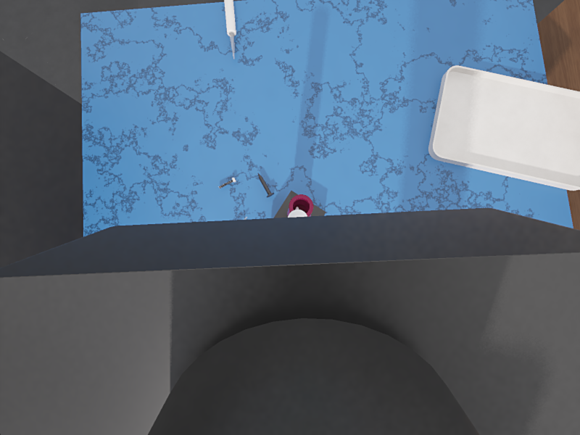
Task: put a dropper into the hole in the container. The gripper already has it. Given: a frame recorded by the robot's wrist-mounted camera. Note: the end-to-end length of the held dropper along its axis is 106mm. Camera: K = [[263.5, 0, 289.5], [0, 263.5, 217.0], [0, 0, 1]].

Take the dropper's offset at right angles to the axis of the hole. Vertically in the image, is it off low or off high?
Low

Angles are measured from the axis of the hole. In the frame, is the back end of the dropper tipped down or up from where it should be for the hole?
down

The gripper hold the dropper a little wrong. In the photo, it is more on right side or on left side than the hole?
Left side

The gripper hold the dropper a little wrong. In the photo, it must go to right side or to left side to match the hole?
Right side

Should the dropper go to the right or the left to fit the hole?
It should go to the right.
